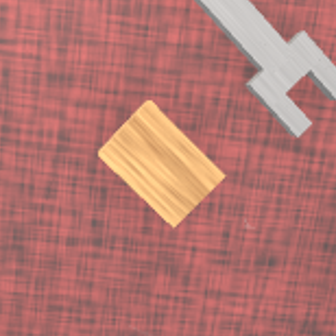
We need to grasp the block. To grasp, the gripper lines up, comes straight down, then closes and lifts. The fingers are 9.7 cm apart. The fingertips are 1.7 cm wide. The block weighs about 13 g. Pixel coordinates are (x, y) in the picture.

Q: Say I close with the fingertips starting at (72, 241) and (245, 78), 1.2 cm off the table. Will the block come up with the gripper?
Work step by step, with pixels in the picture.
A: Way in: clear.
The fingers overlap it by 0.5 cm from their tips.
Width at the pads: 2.9 cm
Once gripped, the pads press on it head-on.
Weight: about 13 g
Center of mass: (160, 163), 0.2 cm horizontally from the middle of where it's gripped
The pads can hold that.
Answer: Yes.
